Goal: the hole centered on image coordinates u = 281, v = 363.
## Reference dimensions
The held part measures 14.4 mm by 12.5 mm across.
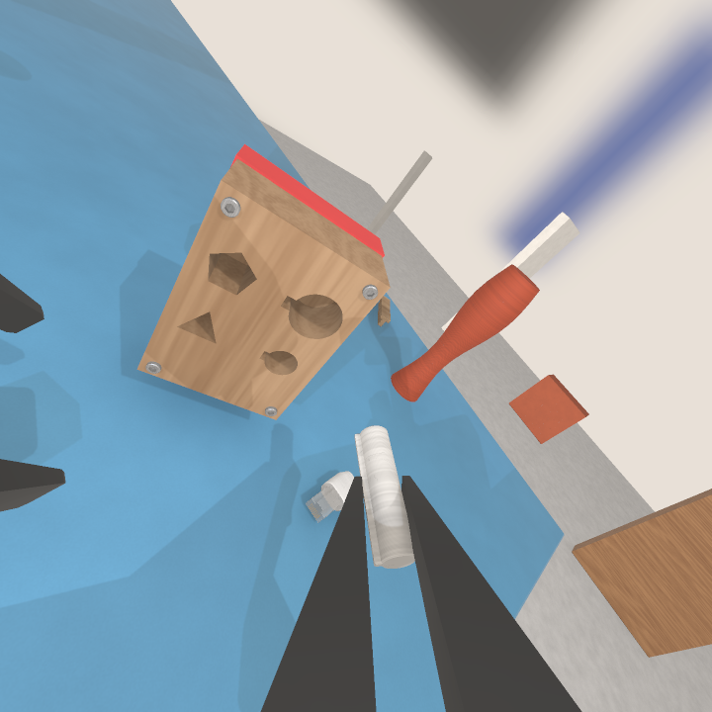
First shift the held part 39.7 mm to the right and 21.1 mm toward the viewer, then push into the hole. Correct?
No. That move goes the wrong way. Tilt the held part's rear end 4 degrees to the left, pivoting on its leading end. Twist it 35 degrees clockwise, as seen from its rear end. Move the held part 39.7 mm to the left and 21.1 mm toward the viewer. Then guide it straight in.
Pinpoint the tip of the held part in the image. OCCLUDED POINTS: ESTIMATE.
(373, 433)
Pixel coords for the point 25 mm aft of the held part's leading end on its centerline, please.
(383, 487)
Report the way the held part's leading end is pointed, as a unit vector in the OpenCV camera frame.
[-0.13, -0.67, 0.74]
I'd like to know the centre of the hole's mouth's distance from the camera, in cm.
15.9 cm
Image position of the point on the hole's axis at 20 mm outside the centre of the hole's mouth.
(276, 397)
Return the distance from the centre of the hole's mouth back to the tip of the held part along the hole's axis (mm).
22.7
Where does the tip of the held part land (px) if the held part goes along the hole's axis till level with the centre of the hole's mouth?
(368, 395)
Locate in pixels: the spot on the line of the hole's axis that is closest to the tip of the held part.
(275, 402)
